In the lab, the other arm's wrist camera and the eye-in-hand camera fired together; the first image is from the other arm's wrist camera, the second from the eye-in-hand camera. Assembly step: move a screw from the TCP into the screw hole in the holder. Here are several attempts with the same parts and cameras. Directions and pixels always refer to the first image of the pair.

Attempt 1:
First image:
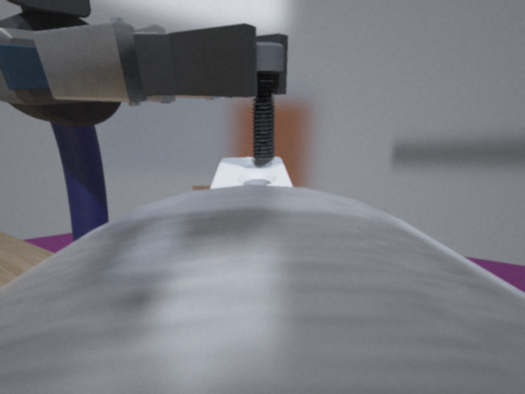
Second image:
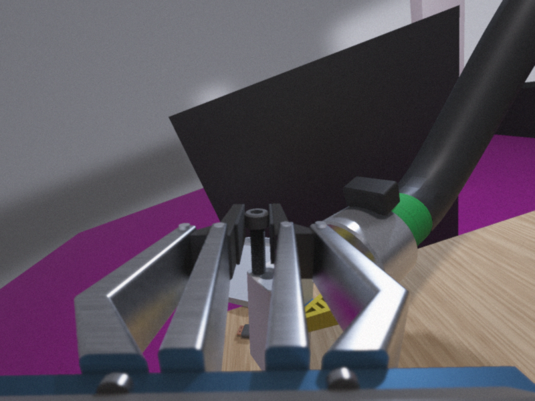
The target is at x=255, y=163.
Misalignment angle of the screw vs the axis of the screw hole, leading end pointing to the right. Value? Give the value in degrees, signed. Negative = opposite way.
0
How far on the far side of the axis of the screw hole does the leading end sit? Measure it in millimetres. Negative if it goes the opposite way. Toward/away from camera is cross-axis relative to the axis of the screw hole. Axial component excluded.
4.9
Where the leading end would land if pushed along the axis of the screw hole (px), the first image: x=263, y=160

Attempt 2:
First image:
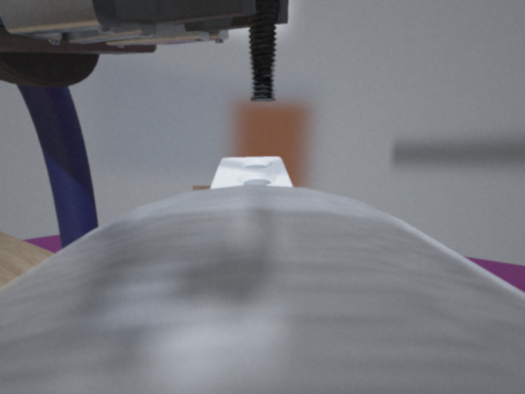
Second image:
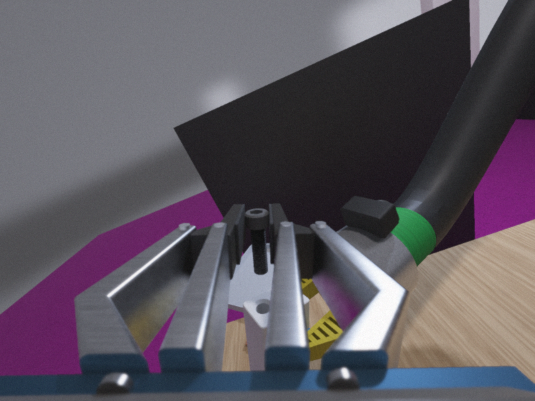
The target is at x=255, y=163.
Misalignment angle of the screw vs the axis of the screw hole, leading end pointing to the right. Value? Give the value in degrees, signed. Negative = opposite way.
0
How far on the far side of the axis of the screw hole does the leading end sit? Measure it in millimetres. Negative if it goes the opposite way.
-2.6
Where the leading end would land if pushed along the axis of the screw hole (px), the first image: x=263, y=165

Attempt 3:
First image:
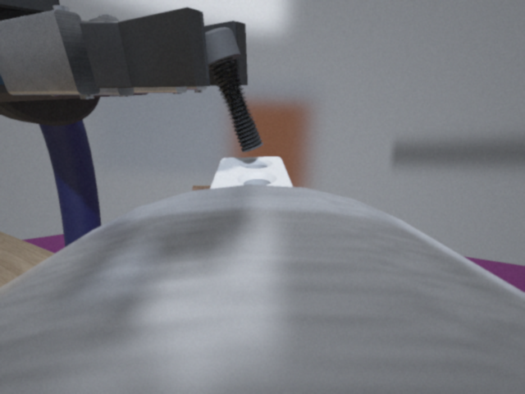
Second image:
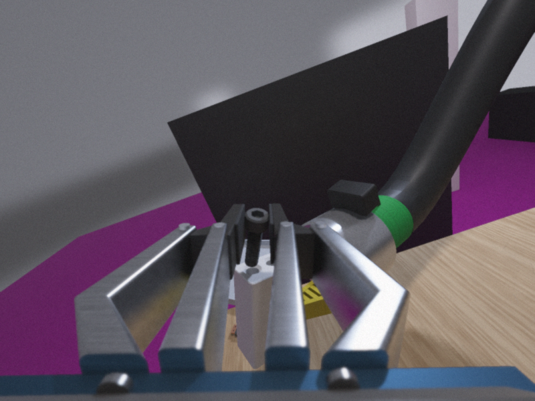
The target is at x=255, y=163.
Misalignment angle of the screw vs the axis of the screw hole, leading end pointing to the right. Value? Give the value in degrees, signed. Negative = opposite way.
19
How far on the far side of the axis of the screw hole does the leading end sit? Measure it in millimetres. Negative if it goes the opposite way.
1.3
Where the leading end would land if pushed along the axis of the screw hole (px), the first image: x=253, y=162

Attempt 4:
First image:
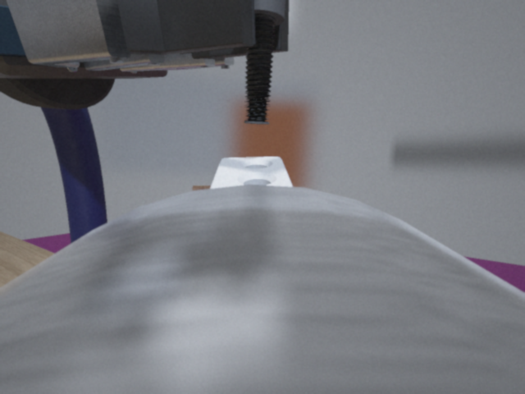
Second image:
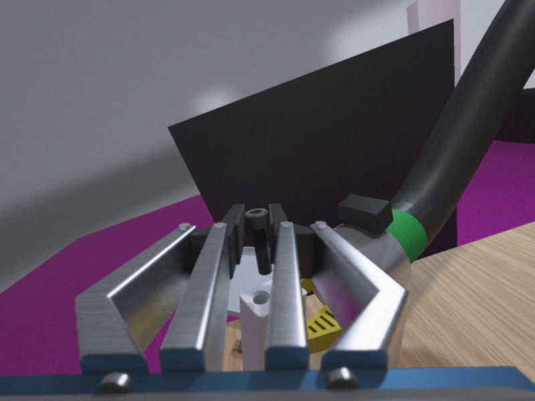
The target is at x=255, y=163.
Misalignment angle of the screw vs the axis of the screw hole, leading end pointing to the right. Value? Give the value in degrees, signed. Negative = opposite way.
-4
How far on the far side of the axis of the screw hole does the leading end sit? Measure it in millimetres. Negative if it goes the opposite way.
-5.4
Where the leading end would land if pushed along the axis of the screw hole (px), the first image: x=257, y=167

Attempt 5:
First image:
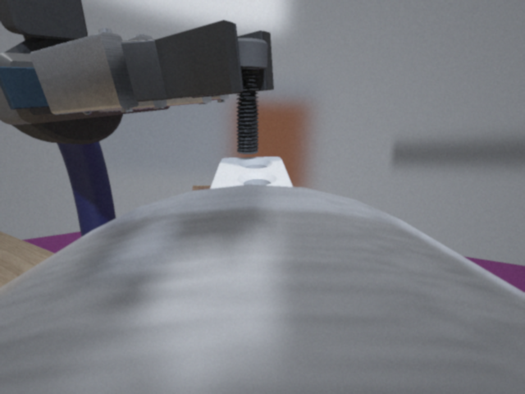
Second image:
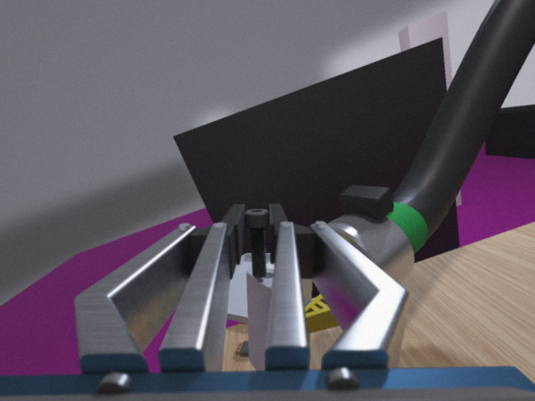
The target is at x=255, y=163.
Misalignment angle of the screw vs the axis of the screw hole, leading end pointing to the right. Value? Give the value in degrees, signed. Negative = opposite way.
-2
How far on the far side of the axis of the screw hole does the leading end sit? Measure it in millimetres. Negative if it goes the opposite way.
8.3
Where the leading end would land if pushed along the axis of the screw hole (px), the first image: x=248, y=158

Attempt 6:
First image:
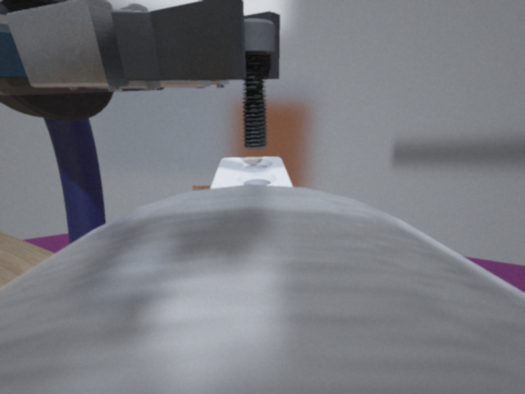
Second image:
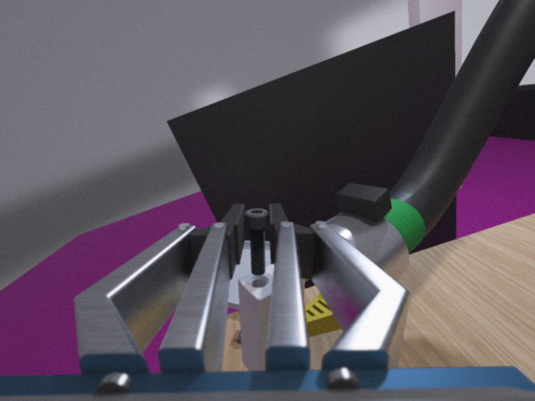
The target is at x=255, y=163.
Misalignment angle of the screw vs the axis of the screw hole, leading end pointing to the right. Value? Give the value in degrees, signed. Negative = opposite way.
0
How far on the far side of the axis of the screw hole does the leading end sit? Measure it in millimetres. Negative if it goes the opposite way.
0.0
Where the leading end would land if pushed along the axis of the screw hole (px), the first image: x=255, y=163
